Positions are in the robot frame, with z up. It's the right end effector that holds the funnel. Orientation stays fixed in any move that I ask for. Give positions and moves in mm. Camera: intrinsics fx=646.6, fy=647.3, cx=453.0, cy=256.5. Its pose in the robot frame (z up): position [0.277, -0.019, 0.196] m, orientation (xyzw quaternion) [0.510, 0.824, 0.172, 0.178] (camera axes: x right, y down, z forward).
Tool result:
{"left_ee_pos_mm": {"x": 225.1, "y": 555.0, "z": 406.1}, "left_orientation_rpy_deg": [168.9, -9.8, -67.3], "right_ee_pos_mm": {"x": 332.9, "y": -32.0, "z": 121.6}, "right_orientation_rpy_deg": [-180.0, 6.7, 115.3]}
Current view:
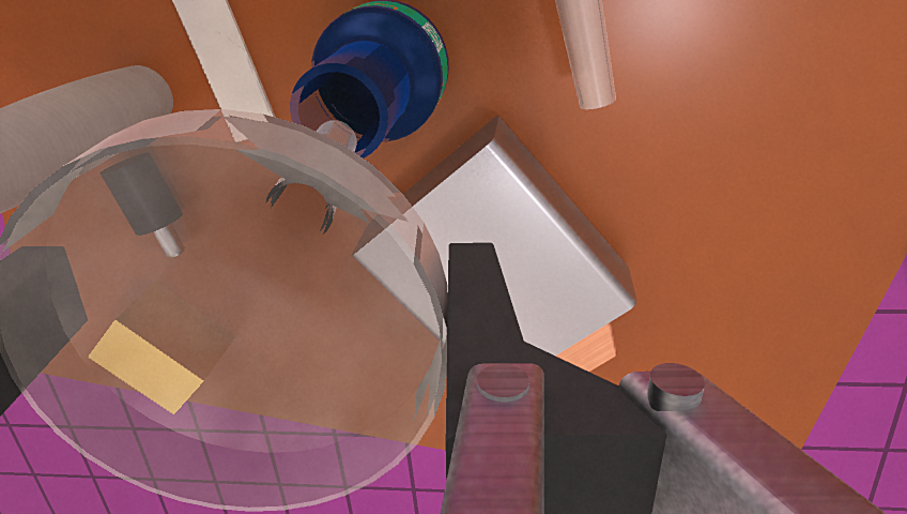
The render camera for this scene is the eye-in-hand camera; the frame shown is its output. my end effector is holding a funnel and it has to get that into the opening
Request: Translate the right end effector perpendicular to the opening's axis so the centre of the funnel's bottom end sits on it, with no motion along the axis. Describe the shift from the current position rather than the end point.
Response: {"x": -4.6, "y": -2.0, "z": 0.0}
